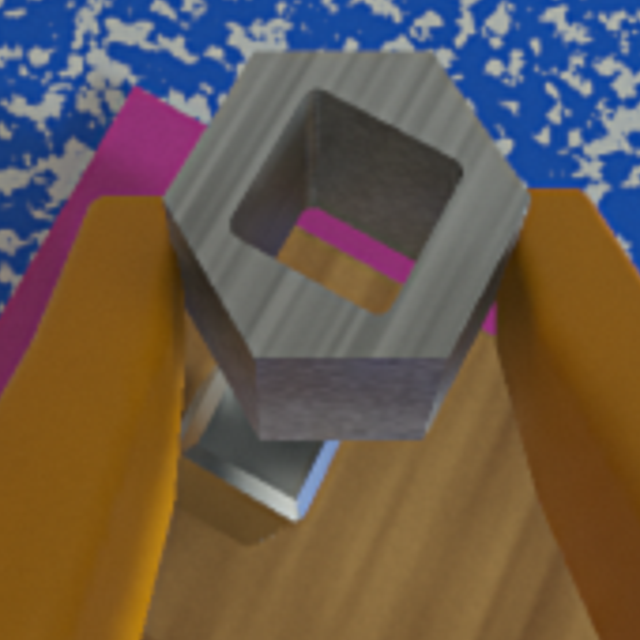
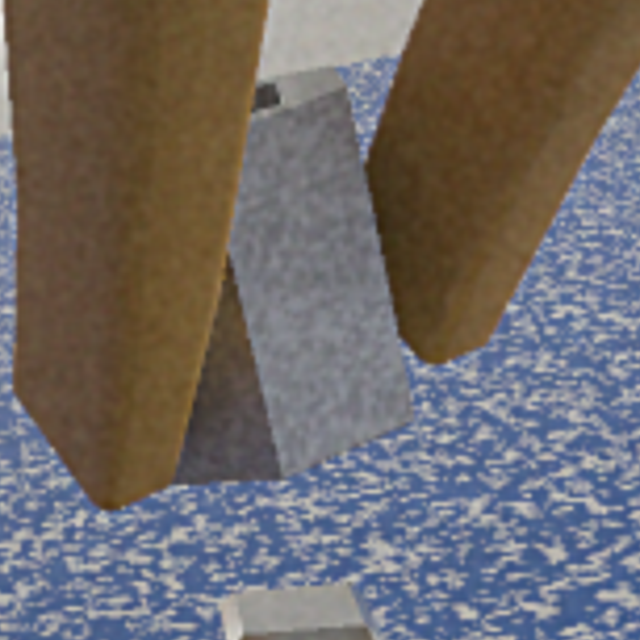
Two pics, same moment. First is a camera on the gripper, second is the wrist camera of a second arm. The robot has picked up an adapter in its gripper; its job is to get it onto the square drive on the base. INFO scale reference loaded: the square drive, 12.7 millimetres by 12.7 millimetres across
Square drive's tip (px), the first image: (272, 421)
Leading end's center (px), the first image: (337, 303)
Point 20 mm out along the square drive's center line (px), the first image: (310, 385)
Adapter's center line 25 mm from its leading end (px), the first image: (345, 210)
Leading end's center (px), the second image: (274, 432)
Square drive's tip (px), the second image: (297, 607)
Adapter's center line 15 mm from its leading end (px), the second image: (235, 266)
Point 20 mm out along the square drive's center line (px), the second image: (287, 380)
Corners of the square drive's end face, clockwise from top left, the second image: (230, 591), (351, 581), (368, 625), (240, 636)
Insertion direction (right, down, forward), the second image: [0.10, 0.92, 0.39]
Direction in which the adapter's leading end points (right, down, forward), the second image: [0.28, 0.88, 0.39]
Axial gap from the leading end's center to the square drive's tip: 13.2 mm
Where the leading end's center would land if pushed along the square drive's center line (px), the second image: (281, 573)
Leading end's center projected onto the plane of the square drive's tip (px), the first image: (311, 333)
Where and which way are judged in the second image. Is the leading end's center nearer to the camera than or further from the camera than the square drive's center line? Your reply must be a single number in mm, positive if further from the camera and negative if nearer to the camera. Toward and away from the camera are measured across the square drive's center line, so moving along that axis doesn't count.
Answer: 8.7
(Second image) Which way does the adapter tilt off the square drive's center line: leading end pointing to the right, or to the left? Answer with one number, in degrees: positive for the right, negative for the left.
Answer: 10
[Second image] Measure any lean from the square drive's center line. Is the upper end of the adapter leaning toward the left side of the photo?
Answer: Yes
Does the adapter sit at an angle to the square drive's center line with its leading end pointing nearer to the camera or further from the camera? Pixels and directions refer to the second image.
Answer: Further
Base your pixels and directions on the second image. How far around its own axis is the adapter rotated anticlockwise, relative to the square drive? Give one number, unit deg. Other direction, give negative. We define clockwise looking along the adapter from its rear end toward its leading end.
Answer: -3
